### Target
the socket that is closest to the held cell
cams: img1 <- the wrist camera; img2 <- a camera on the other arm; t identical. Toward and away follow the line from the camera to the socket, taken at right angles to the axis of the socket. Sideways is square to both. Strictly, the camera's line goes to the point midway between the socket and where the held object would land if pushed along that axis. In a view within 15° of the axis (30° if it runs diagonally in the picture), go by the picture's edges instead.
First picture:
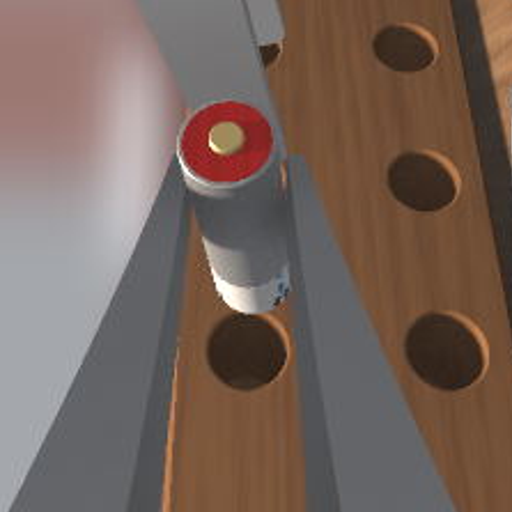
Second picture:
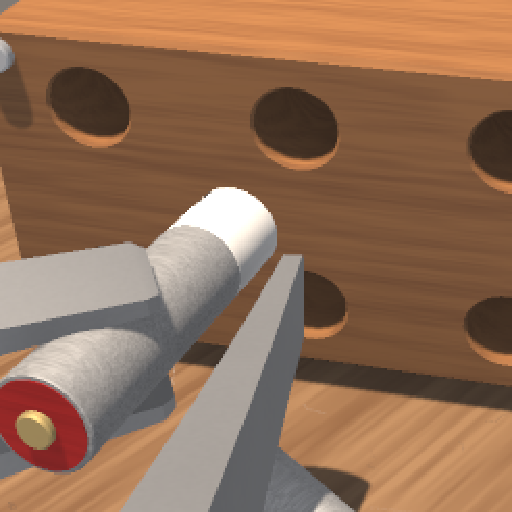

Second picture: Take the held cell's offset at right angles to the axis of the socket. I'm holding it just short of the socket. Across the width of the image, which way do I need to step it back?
To the left.
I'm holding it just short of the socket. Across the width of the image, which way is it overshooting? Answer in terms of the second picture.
To the right.
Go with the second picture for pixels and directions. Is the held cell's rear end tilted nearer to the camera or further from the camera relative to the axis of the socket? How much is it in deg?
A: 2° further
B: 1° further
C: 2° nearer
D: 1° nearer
C
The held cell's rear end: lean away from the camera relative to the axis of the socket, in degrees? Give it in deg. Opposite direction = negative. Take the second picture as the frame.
-2
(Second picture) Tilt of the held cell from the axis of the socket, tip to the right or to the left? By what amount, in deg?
Right, 8°
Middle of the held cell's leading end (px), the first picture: [254, 275]
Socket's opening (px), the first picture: [247, 348]
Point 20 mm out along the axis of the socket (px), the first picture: [249, 303]
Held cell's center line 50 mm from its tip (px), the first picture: [227, 140]
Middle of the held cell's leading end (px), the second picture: [237, 227]
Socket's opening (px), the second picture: [294, 129]
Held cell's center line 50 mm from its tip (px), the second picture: [39, 426]
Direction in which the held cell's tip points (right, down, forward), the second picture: [0.29, -0.36, 0.89]
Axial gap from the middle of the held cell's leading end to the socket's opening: 30 mm
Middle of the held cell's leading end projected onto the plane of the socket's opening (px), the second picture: [296, 133]
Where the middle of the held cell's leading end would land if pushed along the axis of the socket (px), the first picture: [251, 346]
